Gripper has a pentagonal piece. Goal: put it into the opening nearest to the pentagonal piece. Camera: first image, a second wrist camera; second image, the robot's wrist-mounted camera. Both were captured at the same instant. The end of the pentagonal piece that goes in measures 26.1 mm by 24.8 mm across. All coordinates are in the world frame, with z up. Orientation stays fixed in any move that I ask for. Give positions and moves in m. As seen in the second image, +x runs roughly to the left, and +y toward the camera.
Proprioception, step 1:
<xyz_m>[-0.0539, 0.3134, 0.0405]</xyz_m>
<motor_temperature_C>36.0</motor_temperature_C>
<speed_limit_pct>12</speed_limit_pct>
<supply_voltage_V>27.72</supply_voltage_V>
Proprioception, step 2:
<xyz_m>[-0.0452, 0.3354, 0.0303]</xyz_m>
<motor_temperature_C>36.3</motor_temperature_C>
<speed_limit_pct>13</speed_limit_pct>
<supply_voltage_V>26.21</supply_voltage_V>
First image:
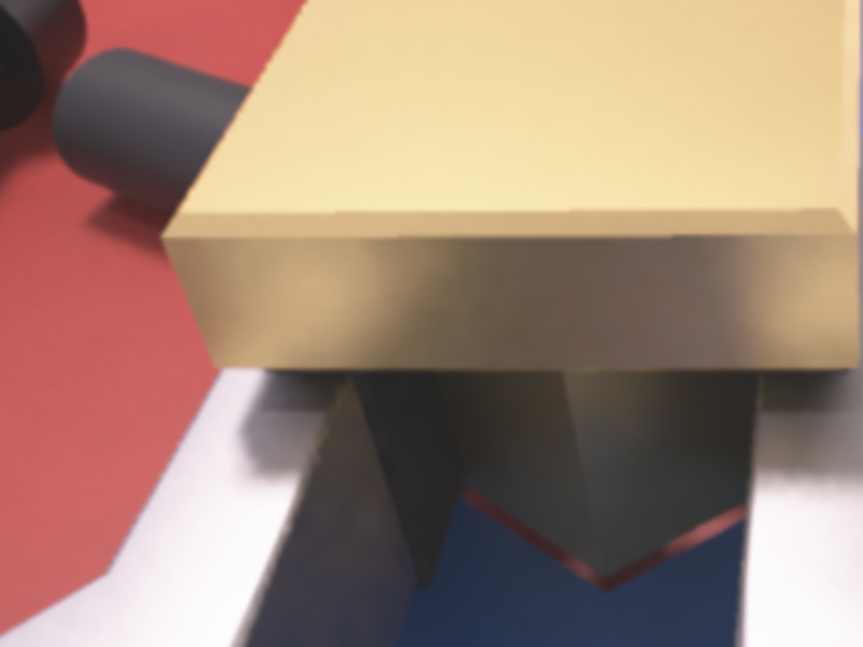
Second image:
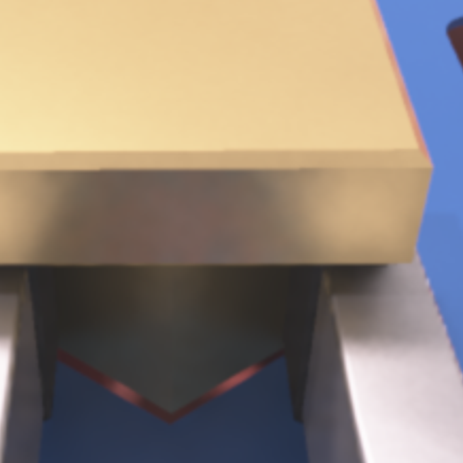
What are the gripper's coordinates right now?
[-0.0452, 0.3354, 0.0303]
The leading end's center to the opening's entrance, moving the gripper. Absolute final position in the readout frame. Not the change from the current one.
[-0.0448, 0.3345, 0.0283]
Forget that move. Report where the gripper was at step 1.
[-0.0539, 0.3134, 0.0405]
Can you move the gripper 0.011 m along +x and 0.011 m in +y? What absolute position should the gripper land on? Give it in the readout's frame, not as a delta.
[-0.0342, 0.3464, 0.0303]
